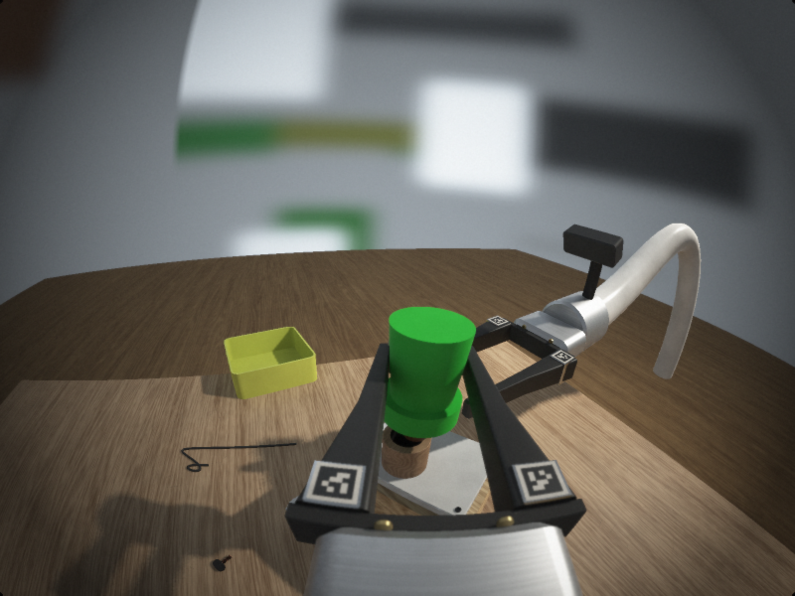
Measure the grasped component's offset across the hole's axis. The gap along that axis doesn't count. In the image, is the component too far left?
No
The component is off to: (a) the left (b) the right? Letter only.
b
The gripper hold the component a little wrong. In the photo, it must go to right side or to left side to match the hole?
Left side
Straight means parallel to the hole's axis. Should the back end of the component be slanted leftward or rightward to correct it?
It should be slanted leftward.
